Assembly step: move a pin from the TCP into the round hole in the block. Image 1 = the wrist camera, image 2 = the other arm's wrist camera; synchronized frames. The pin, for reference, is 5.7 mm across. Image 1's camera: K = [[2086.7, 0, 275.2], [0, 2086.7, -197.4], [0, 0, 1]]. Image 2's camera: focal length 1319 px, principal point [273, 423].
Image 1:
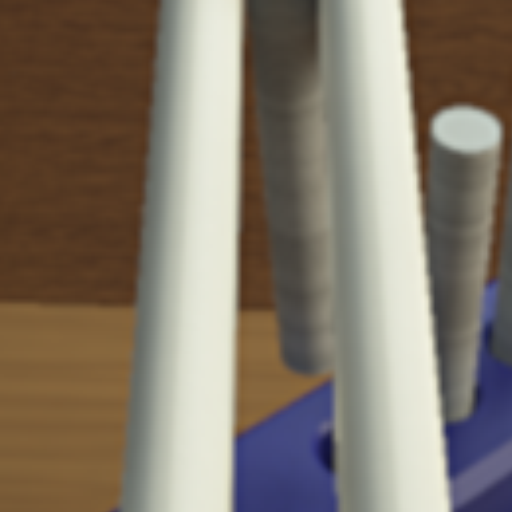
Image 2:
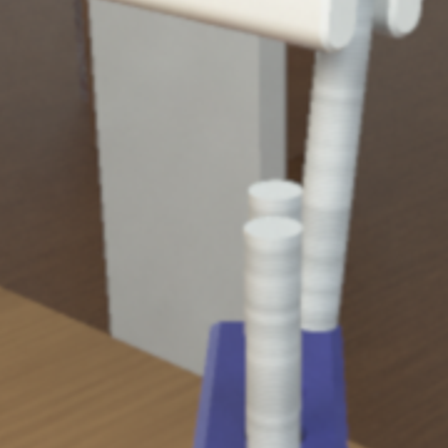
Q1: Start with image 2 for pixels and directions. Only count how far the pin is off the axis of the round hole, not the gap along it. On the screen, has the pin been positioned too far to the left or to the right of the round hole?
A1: It has been positioned too far to the right.
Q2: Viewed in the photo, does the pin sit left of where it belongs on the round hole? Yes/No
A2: No
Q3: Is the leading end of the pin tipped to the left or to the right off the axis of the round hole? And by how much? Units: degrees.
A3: Left, 5.0°
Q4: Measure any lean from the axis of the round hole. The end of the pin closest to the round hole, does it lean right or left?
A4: It leans left.
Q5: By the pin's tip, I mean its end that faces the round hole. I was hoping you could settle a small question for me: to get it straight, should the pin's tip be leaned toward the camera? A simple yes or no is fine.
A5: No
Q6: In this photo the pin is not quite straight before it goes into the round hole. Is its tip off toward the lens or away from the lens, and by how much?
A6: Toward the lens, 3.8°
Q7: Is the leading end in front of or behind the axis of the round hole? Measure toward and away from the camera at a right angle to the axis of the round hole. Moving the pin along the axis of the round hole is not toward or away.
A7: Behind
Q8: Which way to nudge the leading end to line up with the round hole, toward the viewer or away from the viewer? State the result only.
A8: Toward
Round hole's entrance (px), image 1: [353, 447]
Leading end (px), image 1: [312, 352]
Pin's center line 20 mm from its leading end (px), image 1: [296, 166]
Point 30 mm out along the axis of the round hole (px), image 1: [373, 177]
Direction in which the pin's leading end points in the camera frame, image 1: [0.07, 0.88, 0.47]
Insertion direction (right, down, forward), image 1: [-0.03, 0.87, 0.49]
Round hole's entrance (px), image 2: [276, 390]
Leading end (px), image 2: [313, 321]
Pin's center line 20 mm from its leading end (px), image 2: [330, 159]
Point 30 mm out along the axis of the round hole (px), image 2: [277, 155]
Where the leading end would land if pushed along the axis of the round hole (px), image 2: [312, 385]
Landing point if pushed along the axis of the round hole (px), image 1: [308, 425]
